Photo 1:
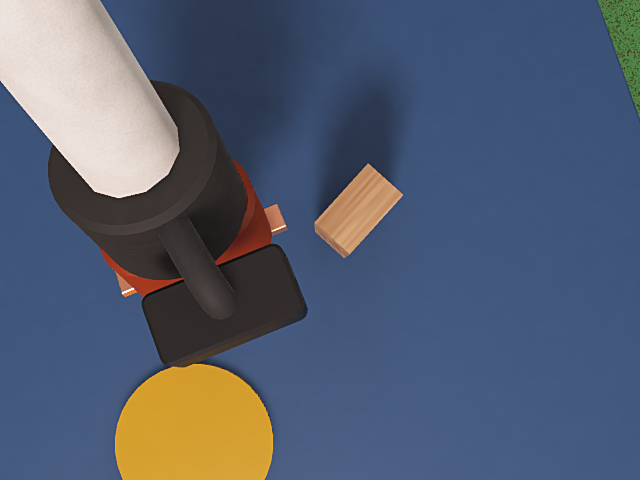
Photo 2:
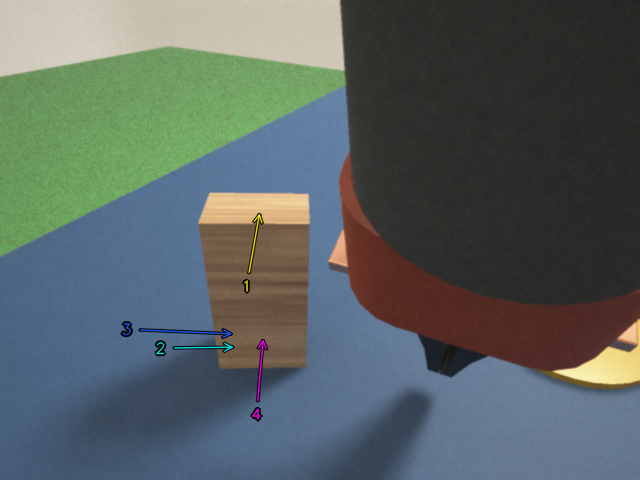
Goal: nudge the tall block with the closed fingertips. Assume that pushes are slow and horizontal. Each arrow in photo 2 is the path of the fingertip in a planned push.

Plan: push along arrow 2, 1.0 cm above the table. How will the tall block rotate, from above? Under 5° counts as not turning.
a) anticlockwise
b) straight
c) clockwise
a
